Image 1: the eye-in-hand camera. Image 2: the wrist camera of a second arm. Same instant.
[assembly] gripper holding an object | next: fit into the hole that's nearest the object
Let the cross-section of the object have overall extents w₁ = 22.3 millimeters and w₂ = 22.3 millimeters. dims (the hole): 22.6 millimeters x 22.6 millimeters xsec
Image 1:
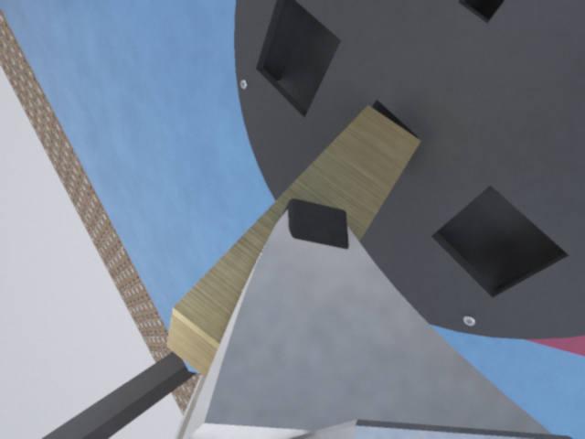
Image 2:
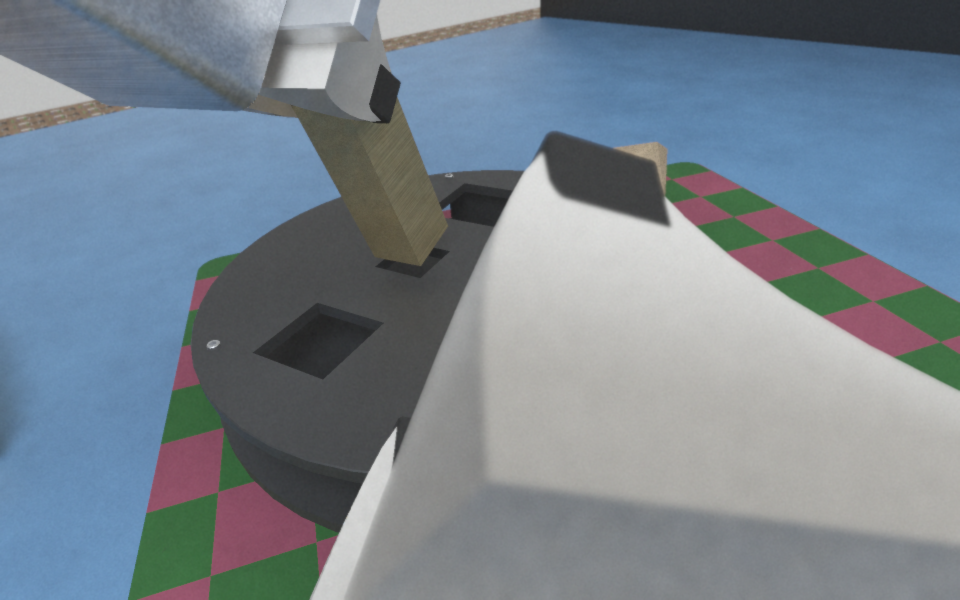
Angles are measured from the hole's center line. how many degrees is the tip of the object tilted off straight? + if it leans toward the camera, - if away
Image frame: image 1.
-6°

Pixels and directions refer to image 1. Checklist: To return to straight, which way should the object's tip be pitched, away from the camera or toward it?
The tip should be pitched 6° toward the camera.

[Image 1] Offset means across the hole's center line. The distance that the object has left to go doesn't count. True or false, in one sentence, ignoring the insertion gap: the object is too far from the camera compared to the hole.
False, it is not too far from the camera.

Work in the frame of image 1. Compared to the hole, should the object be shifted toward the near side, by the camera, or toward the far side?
Toward the far side, 5.0 mm.

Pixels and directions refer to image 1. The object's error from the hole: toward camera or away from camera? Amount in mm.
Toward camera, 5.0 mm.

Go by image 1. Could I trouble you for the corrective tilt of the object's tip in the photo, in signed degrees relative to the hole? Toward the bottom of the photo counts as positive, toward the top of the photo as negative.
+16°

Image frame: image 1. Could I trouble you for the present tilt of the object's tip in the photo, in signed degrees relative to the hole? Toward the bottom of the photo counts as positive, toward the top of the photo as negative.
-16°

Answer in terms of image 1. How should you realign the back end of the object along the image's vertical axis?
Tilt it up
